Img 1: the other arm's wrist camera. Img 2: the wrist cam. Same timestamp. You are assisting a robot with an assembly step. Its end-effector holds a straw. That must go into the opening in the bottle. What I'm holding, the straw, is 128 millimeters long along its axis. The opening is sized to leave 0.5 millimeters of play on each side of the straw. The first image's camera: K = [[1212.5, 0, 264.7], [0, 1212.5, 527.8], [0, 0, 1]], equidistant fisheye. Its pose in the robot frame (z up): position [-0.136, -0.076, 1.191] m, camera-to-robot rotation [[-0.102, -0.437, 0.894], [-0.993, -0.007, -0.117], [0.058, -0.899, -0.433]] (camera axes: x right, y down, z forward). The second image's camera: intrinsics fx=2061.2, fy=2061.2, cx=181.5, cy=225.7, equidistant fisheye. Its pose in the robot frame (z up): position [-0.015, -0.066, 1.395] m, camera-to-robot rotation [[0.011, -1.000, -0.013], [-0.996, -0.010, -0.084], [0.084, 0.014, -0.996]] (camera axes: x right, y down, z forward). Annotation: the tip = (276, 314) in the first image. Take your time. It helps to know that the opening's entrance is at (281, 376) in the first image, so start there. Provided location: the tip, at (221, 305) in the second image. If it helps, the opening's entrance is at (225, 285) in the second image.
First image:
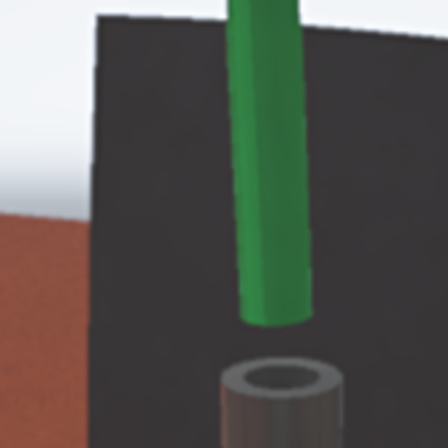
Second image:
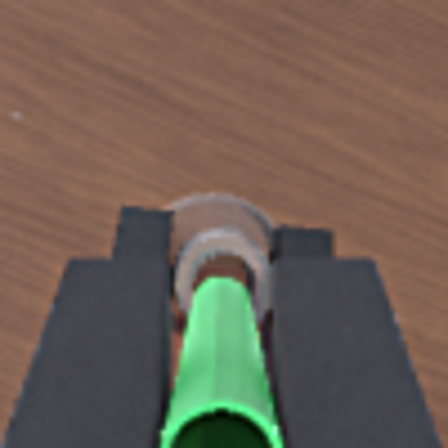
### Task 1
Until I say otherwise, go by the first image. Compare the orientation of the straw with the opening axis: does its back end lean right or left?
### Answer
left
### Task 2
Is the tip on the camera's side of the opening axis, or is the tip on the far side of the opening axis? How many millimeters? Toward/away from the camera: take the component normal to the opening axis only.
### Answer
2.1 mm to the camera's side
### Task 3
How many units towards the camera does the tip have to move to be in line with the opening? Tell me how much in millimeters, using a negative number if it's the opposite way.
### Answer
-2.1
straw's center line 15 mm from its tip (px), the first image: (269, 156)
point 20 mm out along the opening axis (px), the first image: (279, 172)
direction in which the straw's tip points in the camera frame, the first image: [0.04, 0.89, 0.45]
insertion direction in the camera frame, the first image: [0.02, 0.90, 0.44]
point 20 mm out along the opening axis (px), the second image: (231, 293)
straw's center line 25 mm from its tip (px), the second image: (221, 321)
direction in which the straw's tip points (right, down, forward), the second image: [0.02, -0.03, 1.00]
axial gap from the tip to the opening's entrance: 6.9 mm
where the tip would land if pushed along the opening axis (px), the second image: (219, 302)
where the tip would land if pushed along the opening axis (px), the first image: (277, 384)
